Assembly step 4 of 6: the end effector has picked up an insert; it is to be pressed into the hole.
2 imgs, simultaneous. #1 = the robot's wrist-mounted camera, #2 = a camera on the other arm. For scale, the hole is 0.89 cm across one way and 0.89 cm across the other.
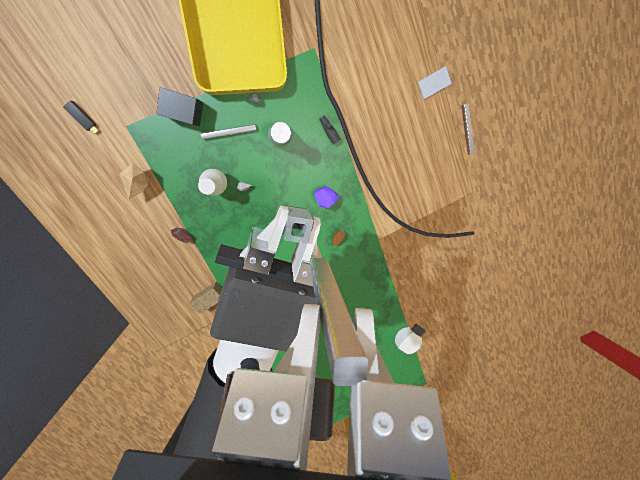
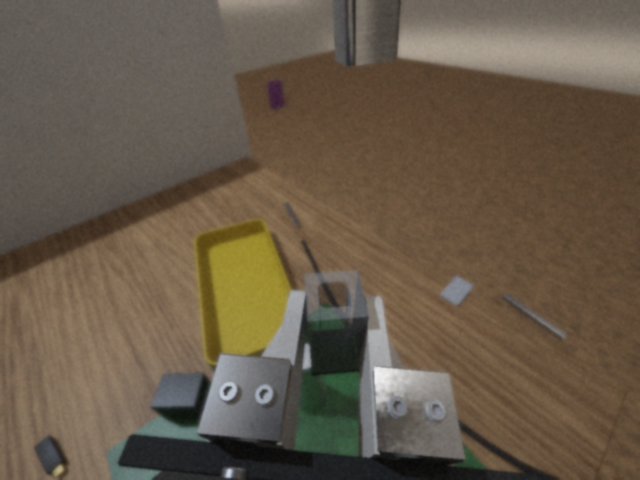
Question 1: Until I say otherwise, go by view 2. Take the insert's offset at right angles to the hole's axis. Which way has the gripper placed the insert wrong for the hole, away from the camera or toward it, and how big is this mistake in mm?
Away from the camera, 0.7 mm.
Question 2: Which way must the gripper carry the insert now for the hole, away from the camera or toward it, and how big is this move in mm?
Toward the camera, 0.7 mm.
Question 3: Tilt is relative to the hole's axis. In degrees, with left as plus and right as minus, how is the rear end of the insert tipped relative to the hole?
+4°
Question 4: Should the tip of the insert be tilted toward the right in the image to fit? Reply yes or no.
no
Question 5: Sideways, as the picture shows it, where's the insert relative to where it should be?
Too far right
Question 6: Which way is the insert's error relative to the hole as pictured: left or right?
Right
